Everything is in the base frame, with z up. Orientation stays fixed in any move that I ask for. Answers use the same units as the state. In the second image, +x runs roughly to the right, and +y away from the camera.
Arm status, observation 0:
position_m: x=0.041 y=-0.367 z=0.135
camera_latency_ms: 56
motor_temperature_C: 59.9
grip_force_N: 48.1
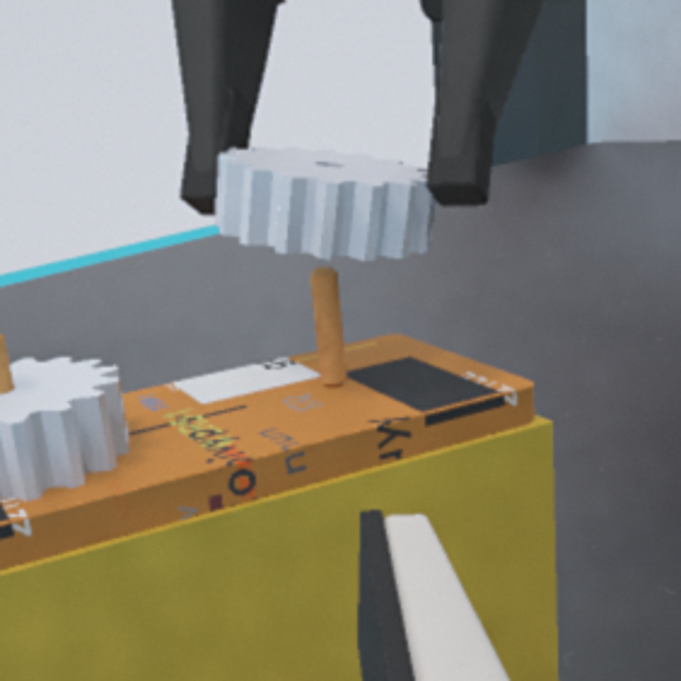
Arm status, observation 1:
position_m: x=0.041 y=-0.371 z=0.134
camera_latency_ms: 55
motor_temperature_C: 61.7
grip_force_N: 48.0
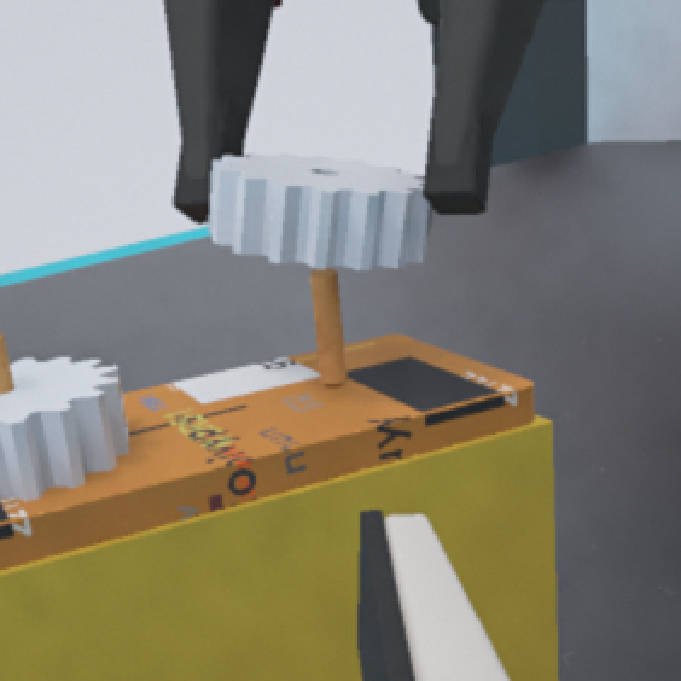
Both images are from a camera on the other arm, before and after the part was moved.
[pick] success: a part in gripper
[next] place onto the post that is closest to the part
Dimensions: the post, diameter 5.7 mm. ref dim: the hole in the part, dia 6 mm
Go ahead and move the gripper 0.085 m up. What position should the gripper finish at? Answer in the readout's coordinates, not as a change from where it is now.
x=0.041 y=-0.371 z=0.219
